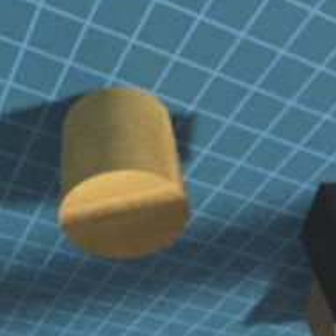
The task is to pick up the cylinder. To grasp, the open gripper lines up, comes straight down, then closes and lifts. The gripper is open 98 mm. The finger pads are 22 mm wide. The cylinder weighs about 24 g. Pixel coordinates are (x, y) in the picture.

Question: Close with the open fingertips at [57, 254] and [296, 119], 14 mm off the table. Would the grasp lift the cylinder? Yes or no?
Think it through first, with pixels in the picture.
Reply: Way in: clear.
The fingers overlap it by 25 mm from their tips.
They meet a corner or a slope.
That's too steep for friction to hold.
Answer: No
